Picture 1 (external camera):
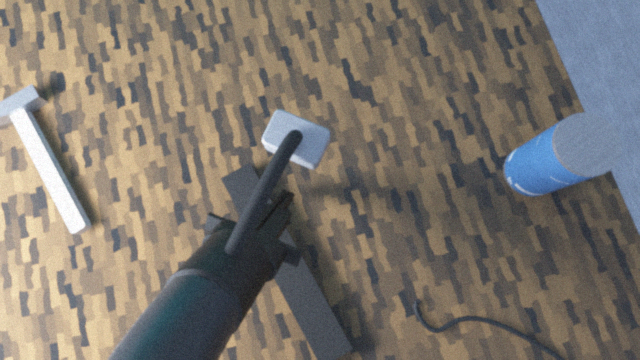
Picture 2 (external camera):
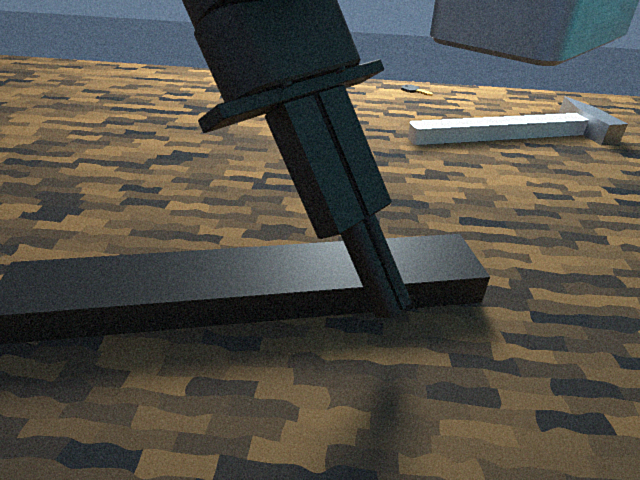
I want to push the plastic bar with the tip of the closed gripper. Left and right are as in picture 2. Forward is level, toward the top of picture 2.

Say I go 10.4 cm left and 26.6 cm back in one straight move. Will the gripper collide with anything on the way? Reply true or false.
false
